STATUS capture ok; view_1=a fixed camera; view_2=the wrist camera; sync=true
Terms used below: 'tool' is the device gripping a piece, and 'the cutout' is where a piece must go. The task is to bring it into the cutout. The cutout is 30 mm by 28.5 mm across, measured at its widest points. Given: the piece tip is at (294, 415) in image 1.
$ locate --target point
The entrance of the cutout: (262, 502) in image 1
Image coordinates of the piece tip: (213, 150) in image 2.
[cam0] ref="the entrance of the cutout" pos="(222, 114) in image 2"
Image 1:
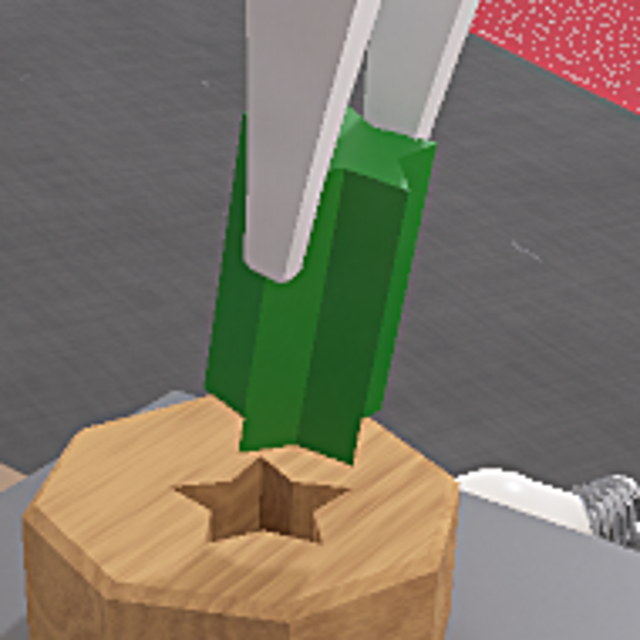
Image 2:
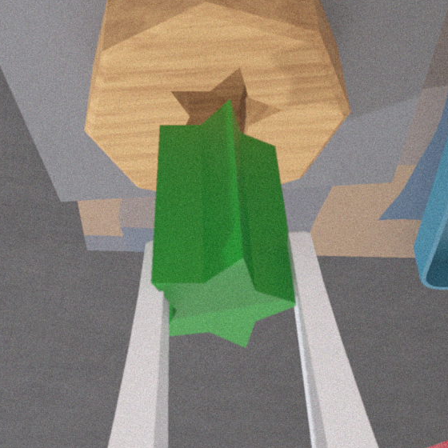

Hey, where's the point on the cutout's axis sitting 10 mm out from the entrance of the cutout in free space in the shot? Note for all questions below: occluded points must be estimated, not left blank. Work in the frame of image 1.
(263, 449)
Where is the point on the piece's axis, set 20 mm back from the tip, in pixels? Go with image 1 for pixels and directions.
(313, 307)
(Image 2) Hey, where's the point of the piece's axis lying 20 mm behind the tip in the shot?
(215, 207)
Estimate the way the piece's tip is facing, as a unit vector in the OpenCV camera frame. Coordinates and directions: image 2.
[0.02, -0.76, 0.65]
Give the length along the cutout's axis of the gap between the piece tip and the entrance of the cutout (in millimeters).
16.3
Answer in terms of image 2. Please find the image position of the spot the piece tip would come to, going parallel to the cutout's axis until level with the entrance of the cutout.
(212, 103)
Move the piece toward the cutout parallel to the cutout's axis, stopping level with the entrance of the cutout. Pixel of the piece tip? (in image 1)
(291, 504)
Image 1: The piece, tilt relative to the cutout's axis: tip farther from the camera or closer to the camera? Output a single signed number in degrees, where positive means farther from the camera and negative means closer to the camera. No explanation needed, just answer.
6
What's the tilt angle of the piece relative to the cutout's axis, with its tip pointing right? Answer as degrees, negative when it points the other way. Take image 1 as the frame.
-7
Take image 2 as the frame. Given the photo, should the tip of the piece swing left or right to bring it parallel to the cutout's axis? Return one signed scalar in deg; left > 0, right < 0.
-1
